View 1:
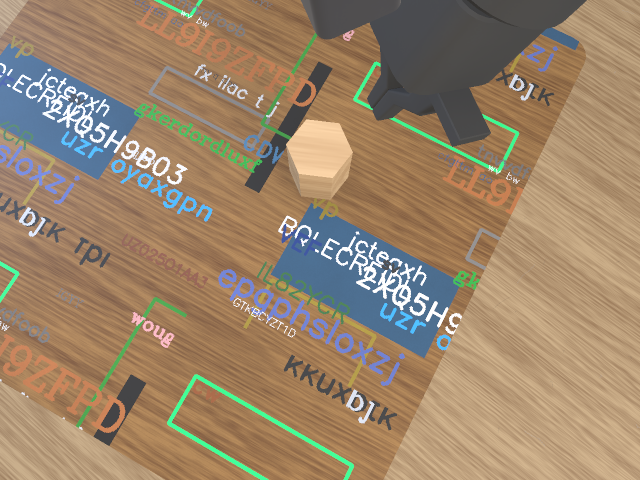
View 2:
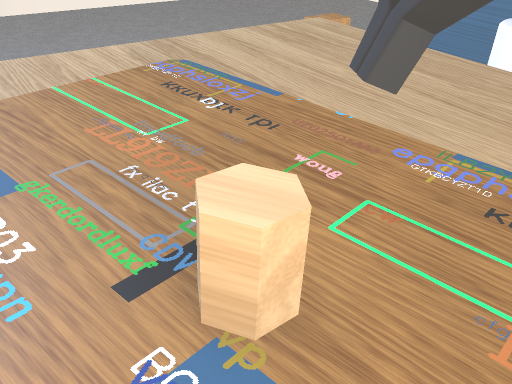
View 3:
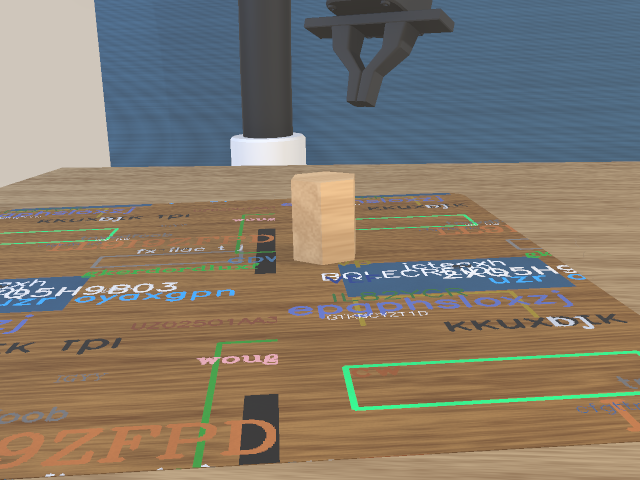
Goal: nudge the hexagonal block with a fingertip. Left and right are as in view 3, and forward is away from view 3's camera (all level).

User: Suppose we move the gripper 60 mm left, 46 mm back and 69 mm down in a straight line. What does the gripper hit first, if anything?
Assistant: The hexagonal block
